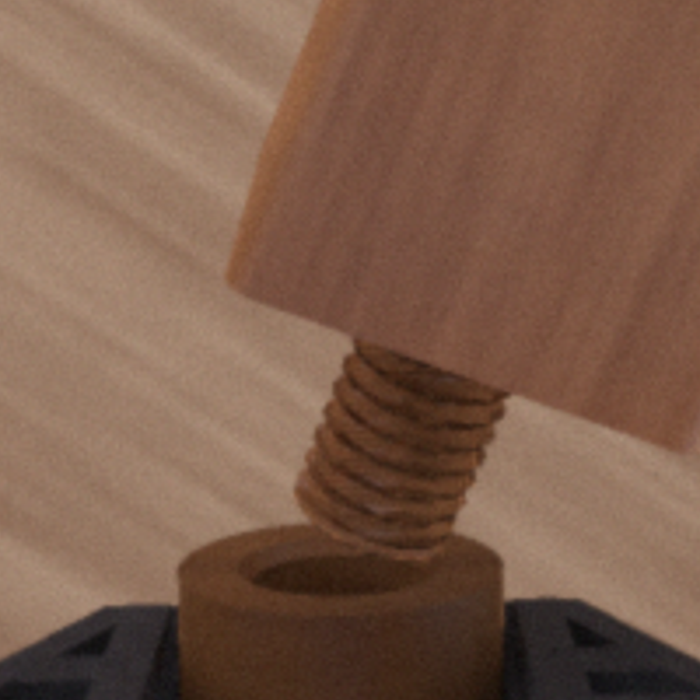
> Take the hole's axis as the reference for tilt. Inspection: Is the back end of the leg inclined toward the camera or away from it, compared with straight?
The back end is inclined 12° toward the camera.
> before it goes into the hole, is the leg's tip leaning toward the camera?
no
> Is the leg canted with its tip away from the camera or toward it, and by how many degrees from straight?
Tip away from the camera, 12°
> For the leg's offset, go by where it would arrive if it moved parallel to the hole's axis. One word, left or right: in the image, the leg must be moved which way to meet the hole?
left
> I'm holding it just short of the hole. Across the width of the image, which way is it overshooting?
To the right.
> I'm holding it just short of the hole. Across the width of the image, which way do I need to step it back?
To the left.
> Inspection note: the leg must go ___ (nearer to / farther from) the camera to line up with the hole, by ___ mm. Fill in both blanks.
Farther from, 4.3 mm
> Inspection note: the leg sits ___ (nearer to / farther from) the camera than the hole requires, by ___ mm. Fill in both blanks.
Nearer to, 4.3 mm
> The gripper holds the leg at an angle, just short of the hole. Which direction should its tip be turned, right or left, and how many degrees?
Right, 21 degrees
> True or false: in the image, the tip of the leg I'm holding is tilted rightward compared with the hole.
False
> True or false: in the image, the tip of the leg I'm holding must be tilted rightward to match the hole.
True
